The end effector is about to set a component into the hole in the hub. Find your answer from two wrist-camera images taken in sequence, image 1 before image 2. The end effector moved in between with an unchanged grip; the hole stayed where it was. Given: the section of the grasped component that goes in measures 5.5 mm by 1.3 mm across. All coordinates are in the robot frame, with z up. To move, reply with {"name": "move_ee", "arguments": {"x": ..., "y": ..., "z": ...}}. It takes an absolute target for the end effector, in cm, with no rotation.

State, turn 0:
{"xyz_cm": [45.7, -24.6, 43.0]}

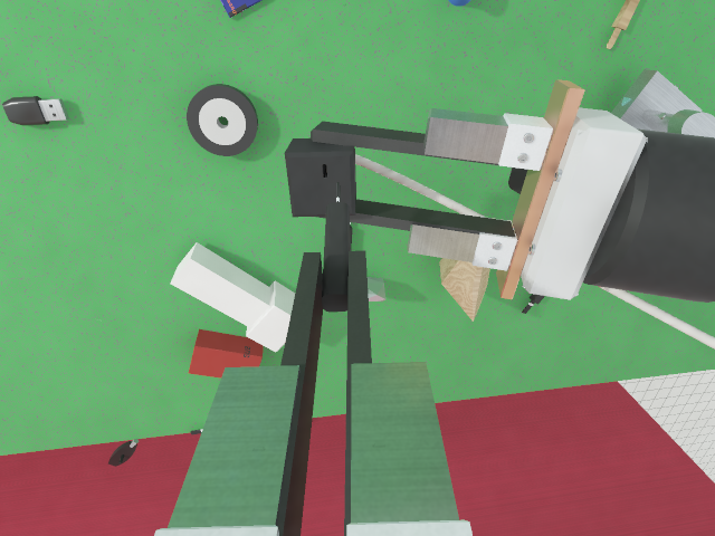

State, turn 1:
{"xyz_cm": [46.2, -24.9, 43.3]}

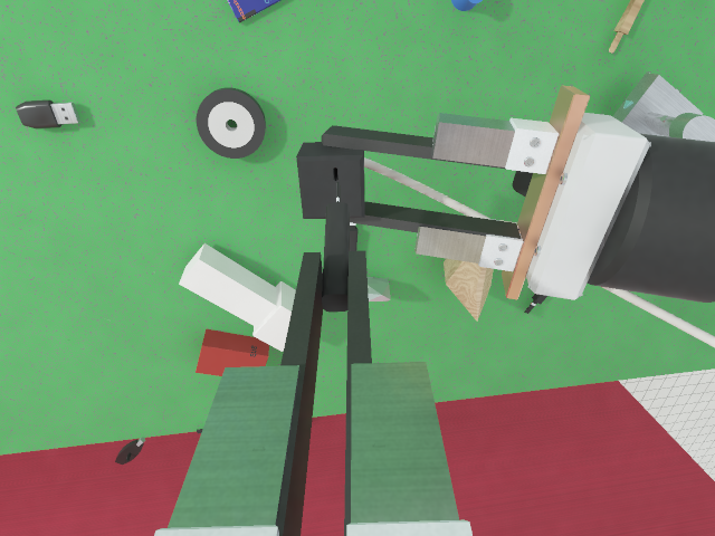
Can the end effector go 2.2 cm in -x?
{"name": "move_ee", "arguments": {"x": 44.0, "y": -24.9, "z": 43.3}}
